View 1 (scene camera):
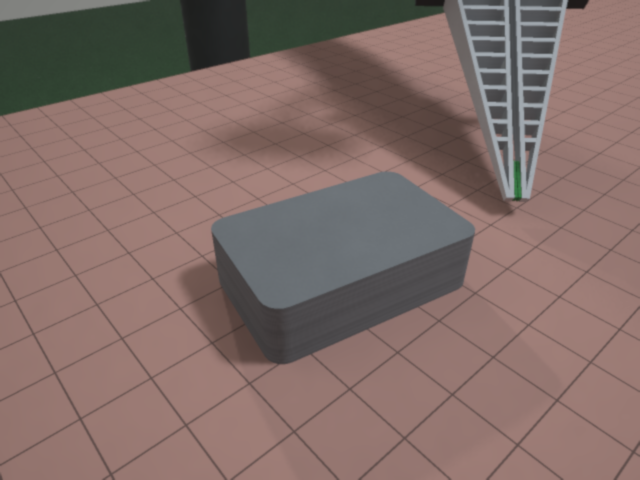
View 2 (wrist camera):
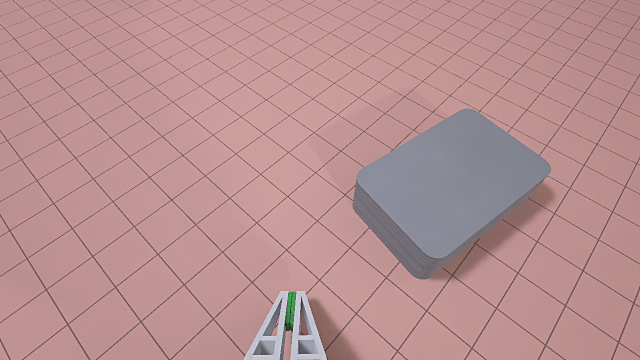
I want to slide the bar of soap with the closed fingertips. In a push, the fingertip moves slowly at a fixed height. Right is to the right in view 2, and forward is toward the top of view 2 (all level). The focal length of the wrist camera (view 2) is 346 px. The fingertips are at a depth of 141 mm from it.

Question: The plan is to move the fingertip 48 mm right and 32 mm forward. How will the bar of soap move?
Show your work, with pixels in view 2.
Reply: The push goes from (292, 295) to (398, 225).
In view 2, it goes mostly right.
The center of mass is at (447, 186). Projected to the push's height, it's at (444, 190).
The push's line passes through the center of mass.
Pushing right, through the center of mass, slides it with almost no turn.
Answer: It slides along with almost no turn.
